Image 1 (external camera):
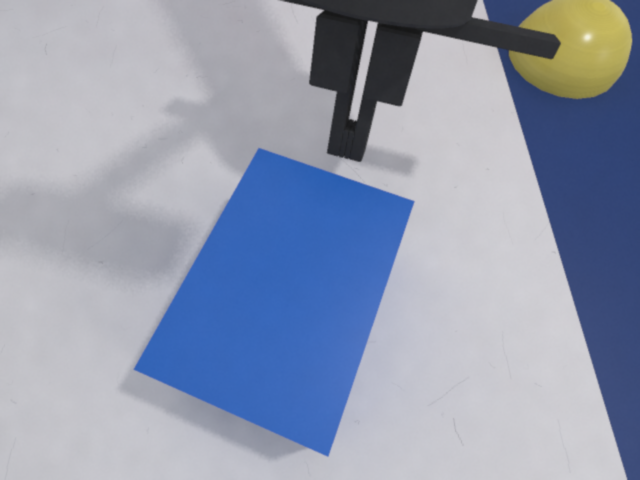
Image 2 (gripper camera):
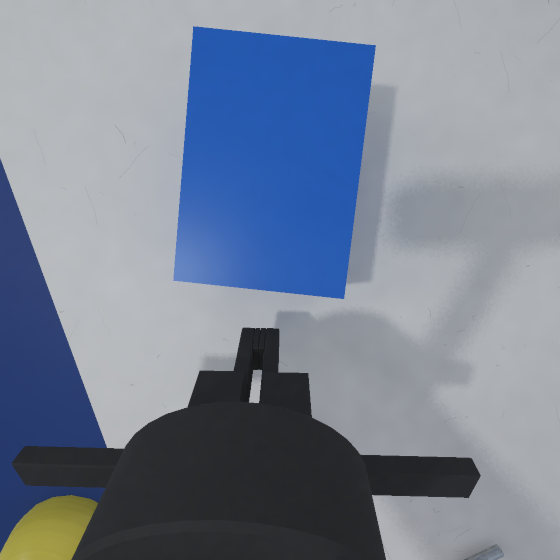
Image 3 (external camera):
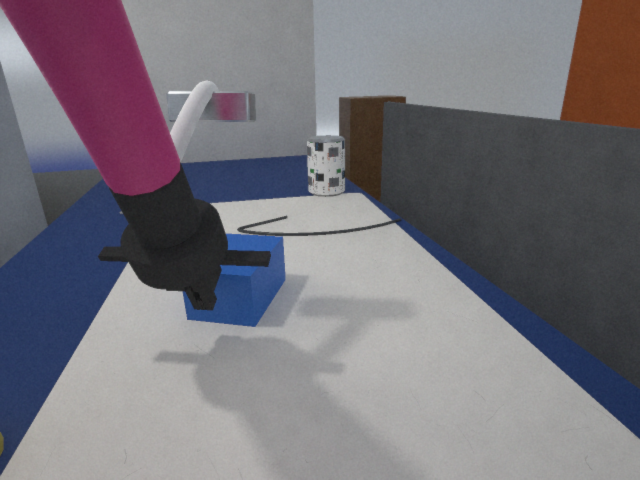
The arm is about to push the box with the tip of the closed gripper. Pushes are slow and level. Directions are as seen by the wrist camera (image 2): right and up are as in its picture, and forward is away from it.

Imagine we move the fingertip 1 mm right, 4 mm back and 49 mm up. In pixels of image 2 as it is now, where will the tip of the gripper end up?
[263, 233]

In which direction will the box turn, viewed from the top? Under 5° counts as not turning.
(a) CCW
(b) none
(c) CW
b

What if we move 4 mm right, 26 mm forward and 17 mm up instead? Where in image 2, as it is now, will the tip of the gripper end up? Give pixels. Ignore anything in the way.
[270, 299]

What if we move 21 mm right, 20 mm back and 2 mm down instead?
[308, 351]

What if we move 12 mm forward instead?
[262, 334]
